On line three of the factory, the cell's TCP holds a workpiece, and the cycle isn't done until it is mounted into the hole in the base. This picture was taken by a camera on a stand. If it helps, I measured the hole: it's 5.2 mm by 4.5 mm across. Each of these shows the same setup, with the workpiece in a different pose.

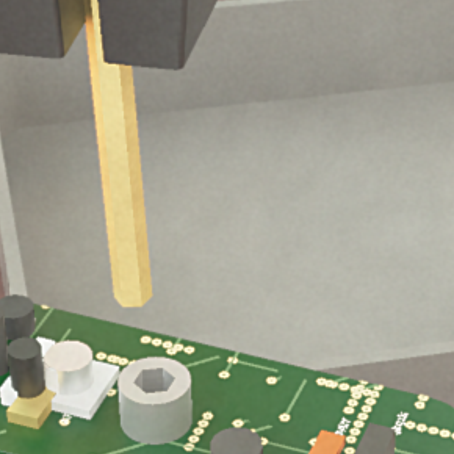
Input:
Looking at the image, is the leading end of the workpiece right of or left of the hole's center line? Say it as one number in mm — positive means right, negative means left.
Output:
-2

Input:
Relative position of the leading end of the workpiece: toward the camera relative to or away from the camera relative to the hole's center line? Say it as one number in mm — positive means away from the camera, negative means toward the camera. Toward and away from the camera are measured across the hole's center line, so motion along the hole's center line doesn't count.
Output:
+5

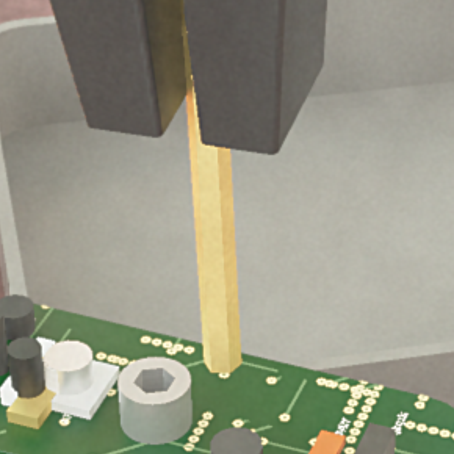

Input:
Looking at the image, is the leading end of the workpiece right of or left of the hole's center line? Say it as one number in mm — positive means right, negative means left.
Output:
+8

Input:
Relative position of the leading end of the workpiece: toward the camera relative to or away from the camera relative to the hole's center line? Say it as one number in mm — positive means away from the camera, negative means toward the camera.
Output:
0

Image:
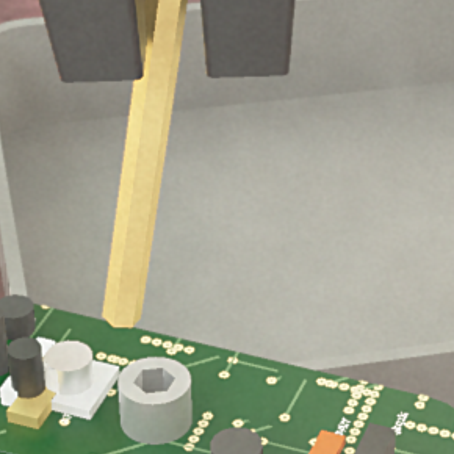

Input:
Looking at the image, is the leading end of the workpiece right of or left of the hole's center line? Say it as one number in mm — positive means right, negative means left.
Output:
-4

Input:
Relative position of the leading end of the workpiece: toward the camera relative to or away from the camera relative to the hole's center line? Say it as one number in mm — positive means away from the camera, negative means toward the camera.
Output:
+2

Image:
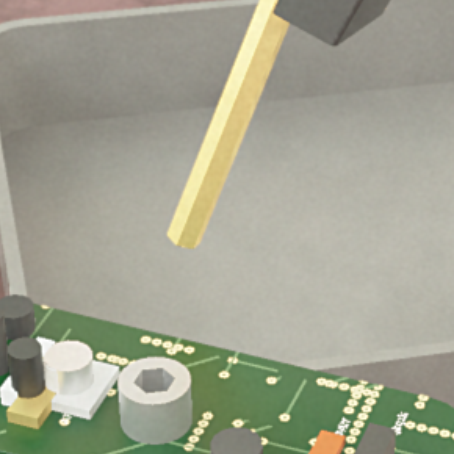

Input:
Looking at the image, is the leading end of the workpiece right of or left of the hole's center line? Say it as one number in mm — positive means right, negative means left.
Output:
+4

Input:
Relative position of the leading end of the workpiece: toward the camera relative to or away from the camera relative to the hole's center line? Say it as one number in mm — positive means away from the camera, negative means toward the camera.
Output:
+27
